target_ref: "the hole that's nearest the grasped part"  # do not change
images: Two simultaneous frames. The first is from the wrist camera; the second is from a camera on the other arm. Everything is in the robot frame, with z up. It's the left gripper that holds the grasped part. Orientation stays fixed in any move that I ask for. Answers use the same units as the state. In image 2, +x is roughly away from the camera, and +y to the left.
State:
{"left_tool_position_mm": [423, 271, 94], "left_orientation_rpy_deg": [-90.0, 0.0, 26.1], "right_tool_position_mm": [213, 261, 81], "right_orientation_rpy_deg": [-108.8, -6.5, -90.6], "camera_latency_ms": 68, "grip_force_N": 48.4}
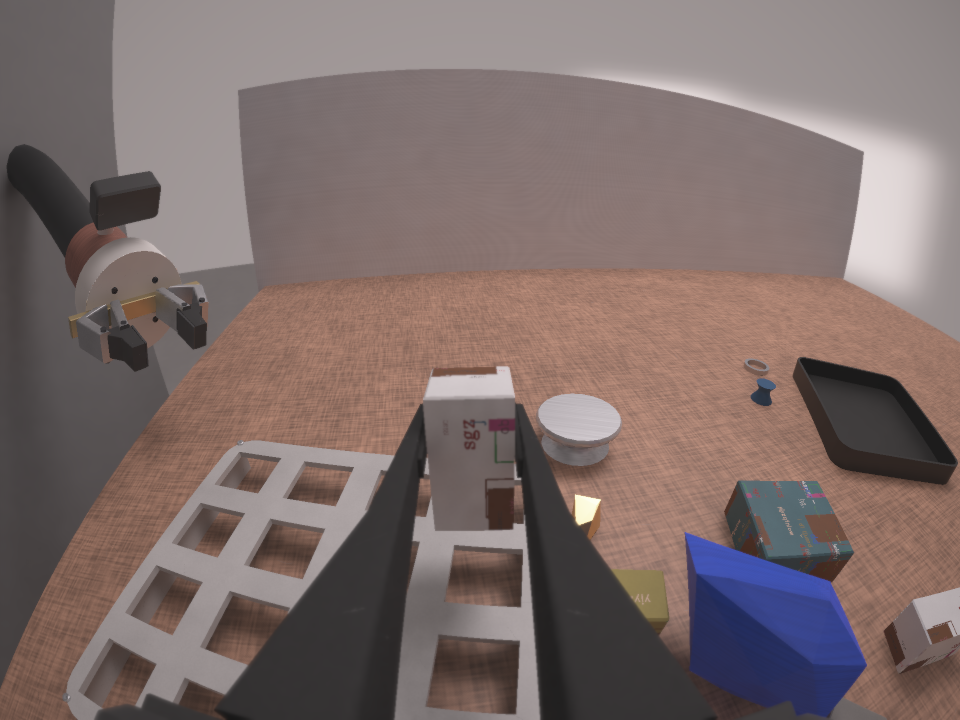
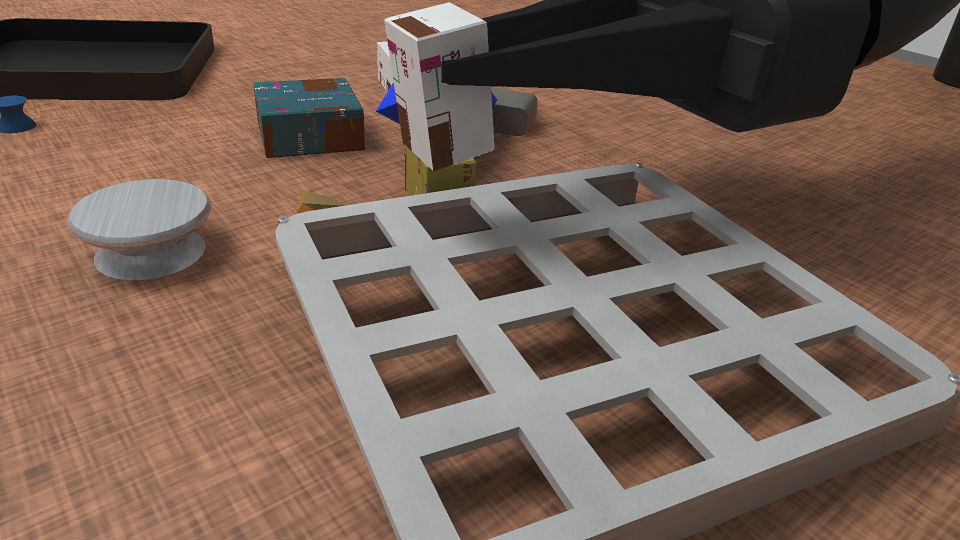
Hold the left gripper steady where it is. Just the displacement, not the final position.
[0, 0, 0]
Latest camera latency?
68 ms
